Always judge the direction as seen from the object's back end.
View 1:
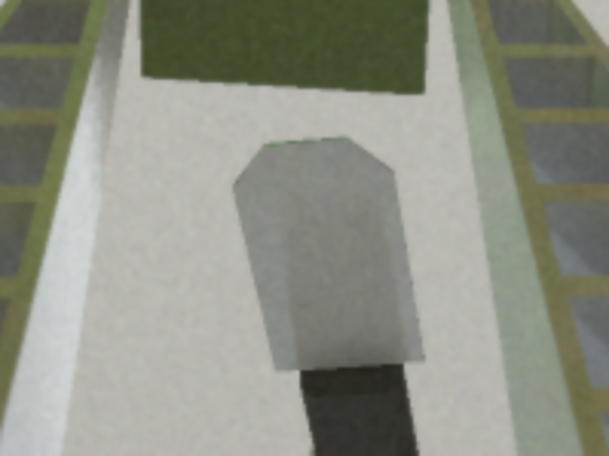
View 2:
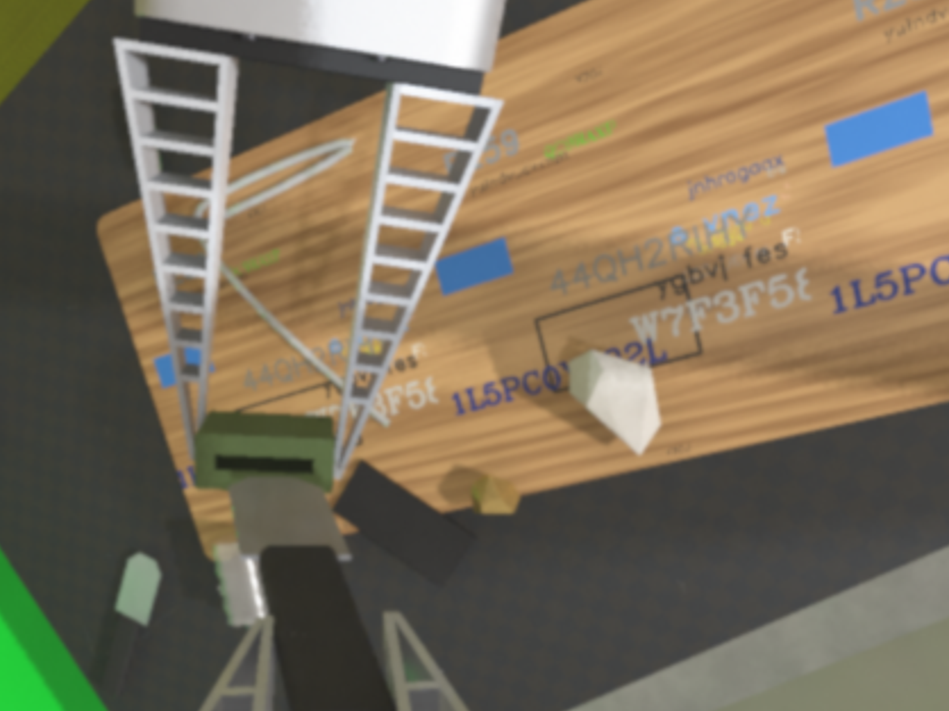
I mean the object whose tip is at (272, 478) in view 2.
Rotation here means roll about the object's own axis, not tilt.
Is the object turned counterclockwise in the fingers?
No
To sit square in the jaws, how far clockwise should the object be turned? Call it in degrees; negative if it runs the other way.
-6
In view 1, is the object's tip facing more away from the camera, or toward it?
Toward
